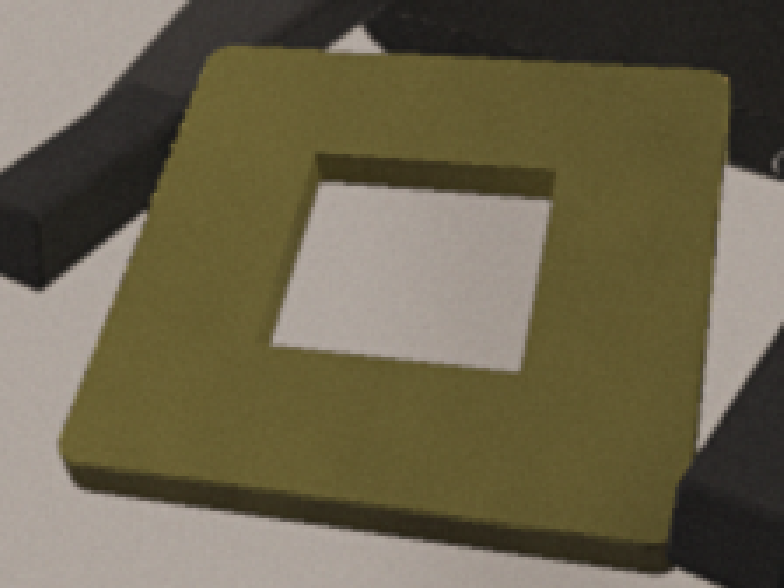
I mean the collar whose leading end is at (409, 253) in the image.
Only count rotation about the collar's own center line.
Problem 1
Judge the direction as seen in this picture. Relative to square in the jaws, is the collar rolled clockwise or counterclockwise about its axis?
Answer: Counterclockwise
